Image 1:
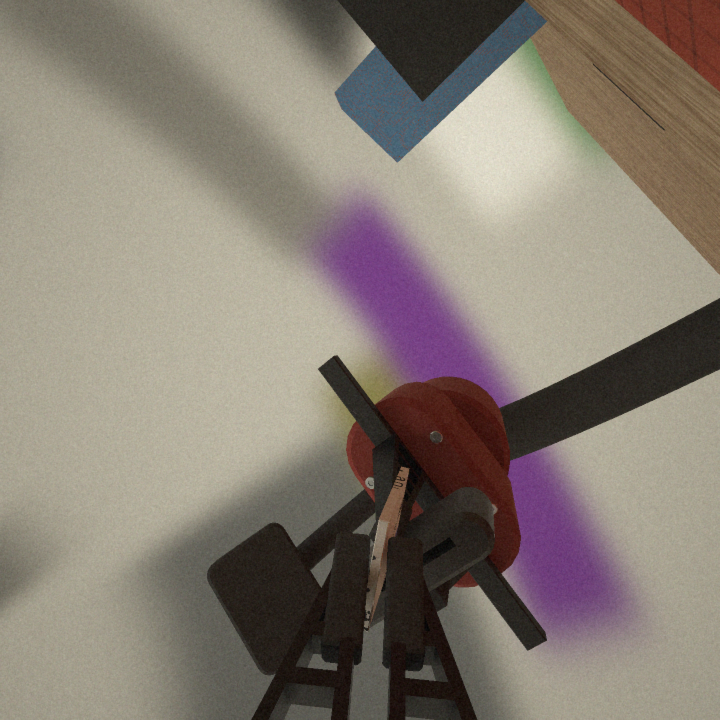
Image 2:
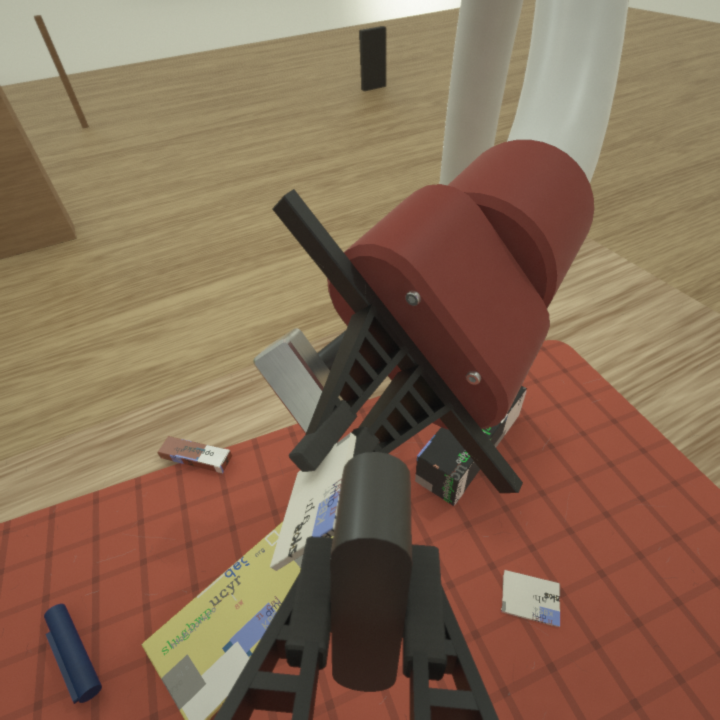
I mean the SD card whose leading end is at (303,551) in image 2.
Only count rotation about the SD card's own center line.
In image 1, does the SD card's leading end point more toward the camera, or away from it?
Away

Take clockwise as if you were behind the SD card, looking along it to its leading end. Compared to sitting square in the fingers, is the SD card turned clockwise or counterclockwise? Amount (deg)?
Clockwise, 7 degrees
